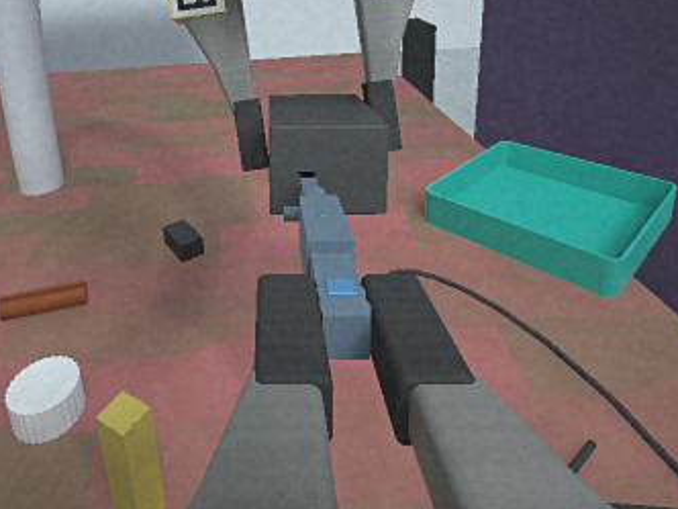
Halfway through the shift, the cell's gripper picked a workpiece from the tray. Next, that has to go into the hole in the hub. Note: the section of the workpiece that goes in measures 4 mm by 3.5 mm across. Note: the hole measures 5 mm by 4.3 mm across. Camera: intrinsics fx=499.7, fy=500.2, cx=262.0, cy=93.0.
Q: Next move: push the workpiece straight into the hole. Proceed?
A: Yes. It's lined up and straight, so guide it straight in.

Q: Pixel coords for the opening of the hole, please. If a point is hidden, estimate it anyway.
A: (307,177)

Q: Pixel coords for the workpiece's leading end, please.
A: (308,181)

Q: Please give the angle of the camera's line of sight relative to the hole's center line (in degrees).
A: 19°

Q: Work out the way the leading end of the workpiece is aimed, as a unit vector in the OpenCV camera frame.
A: [0.01, -0.16, 0.99]

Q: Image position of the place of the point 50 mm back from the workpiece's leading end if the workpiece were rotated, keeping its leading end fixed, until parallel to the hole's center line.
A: (334,288)

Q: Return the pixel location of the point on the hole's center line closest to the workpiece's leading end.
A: (308,181)

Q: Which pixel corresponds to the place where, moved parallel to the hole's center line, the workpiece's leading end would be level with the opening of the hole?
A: (307,177)

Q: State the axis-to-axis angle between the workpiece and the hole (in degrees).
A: 0°
